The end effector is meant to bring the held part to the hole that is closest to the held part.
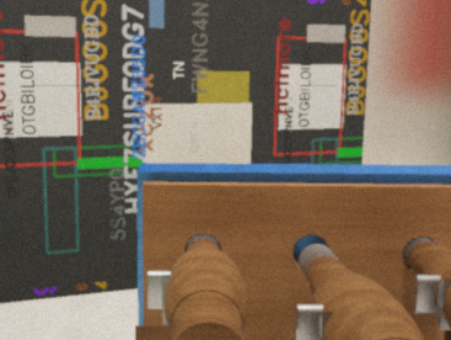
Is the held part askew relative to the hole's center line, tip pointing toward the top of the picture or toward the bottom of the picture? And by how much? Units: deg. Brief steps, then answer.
Tip at x=314, y=257
30 mm back along its center line: x=348, y=308
If it were straight, that would be at x=343, y=300
The difference has a component of 7.6 px toward the bottom of the picture
At about 4.09 px/mm, that's 7.6 / 4.09 = 1.9 mm
Its back end leans asin(1.9 / 30) = 4° that way, so its tip points toward the top of the picture
So: Up, 4 degrees
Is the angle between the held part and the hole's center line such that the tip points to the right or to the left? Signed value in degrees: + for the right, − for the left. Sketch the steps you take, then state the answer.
Tip at x=314, y=257
30 mm back along its center line: x=348, y=308
If it were straight, that would be at x=343, y=300
The difference has a component of 5.3 px to the right
At about 4.35 px/mm, that's 5.3 / 4.35 = 1.2 mm
Its back end leans asin(1.2 / 30) = 2° that way, so its tip points to the left
So: -2
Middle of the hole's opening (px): x=311, y=252
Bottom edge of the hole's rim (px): x=310, y=270
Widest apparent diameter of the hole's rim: 36 px
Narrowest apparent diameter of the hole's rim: 34 px
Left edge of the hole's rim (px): x=293, y=252
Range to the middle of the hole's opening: 16.7 cm
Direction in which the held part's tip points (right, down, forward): [0.00, -0.22, 0.98]
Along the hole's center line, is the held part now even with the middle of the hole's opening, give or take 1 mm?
No
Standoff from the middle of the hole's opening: 4.4 mm
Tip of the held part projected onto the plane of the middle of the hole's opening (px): x=311, y=253
